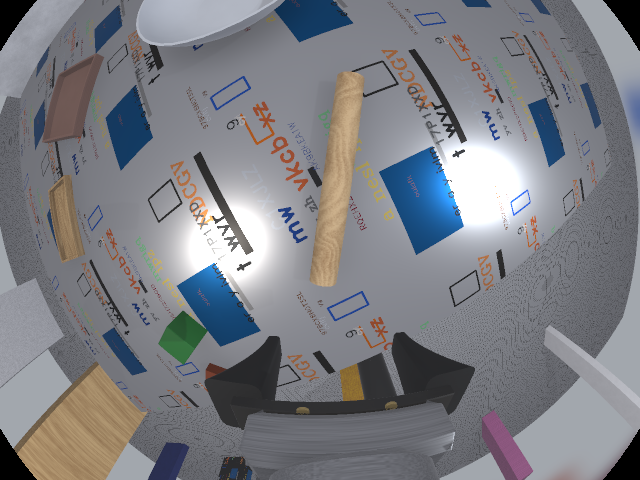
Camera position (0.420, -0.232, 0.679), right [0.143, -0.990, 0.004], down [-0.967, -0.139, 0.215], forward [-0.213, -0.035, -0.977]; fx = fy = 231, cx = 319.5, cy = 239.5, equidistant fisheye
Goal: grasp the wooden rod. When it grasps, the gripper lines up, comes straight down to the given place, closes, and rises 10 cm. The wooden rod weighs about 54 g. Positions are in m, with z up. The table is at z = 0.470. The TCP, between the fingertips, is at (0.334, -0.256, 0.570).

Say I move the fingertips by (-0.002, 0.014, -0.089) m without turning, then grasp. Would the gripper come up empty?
Yes.

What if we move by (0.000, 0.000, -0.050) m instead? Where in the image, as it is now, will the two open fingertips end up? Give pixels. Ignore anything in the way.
(290, 306) and (375, 304)

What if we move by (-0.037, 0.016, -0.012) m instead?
(258, 370) and (351, 371)

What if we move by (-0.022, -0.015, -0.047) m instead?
(305, 334) and (385, 330)

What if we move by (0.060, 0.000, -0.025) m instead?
(295, 238) and (403, 237)

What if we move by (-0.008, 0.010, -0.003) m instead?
(265, 349) and (373, 348)

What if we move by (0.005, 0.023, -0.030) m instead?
(255, 309) and (351, 309)

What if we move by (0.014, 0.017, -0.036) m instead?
(265, 295) and (361, 295)
